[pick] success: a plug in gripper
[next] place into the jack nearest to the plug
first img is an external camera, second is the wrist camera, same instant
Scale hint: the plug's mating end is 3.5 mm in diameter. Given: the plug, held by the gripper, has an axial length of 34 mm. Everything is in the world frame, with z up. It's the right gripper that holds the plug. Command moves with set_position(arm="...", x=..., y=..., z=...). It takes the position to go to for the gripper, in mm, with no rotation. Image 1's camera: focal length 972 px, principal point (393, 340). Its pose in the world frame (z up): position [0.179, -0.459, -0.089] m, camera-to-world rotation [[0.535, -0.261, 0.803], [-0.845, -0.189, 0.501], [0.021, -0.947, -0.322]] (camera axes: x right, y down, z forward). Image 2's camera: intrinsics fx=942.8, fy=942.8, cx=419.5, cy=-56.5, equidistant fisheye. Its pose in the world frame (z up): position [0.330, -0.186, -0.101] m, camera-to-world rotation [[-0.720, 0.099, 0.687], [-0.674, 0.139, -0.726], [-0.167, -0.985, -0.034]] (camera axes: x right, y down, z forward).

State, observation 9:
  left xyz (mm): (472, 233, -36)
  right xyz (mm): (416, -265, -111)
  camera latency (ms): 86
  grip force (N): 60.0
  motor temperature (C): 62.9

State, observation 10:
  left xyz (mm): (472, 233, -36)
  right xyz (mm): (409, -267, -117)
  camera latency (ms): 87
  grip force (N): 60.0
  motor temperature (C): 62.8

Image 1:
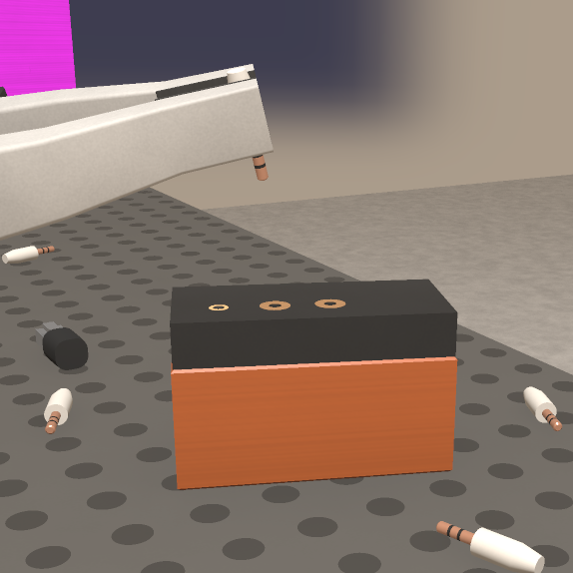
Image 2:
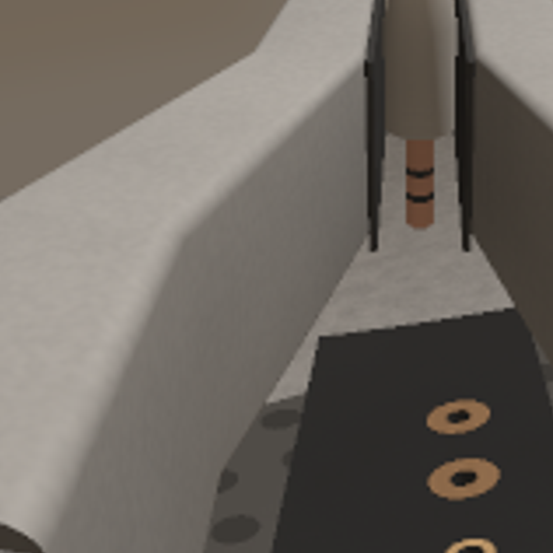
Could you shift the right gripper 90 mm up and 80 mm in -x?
set_position(arm="right", x=329, y=-267, z=-27)
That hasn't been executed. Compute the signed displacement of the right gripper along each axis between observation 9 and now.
(-7, -2, -6)
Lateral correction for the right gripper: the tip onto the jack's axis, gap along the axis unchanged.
set_position(arm="right", x=412, y=-269, z=-117)
